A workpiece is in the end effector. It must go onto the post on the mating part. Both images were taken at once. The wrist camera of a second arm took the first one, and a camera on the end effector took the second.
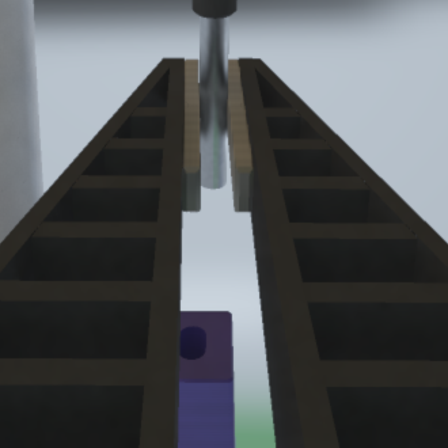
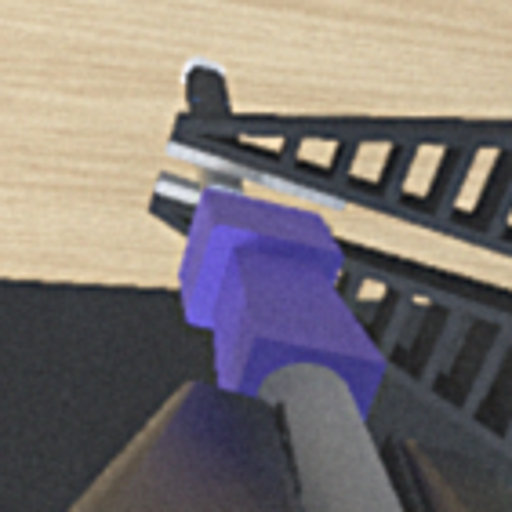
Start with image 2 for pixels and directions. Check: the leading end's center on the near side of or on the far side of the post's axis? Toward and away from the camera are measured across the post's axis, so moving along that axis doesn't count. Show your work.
Image 2: leading end at (249, 246), post at (224, 200)
Image 1: leading end at (192, 342), post at (212, 175)
Let g be the gap along the axis, d the offset away from image 2's camera, and s the offset to the right in image 2
s ≈ 2.1 mm
In image 2 it looks 5.7 mm out along the axis: 0.29 g + 0.96 d - 0.02 s = 5.7
In image 1 it looks 23.3 mm out along the axis: 0.86 g + 0.23 d + 0.45 s = 23.3
Solving: g = 26.5 mm, d = -2.0 mm
Answer: Near side
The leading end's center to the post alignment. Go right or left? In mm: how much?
Left, 2.1 mm
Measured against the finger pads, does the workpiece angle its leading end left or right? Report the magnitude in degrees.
Left, 5 deg
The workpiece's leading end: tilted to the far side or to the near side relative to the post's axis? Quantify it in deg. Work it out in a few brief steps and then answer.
Leading end at (249, 246)
50 mm back along its center line: (332, 480)
If it were straight, that would be at (291, 453)
The difference has a component of 34.8 px to the far side
At about 10.77 px/mm, that's 34.8 / 10.77 = 3.2 mm
Its tail end leans asin(3.2 / 50) = 4° that way, so its leading end points to the near side
Answer: Near side, 4 deg
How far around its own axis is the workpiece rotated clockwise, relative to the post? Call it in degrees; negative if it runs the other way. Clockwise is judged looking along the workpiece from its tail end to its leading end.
-2
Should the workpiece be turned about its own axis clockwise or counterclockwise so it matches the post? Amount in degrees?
Clockwise, 2 deg
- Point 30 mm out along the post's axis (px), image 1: (210, 358)
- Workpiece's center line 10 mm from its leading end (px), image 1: (194, 403)
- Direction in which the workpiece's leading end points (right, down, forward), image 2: [-0.08, -0.52, 0.85]
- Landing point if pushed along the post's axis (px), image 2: (236, 184)
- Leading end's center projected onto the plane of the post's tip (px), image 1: (192, 179)
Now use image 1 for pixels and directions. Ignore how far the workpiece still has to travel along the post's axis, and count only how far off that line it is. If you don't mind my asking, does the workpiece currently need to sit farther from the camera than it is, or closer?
farther
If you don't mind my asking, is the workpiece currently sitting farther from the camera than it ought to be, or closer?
closer
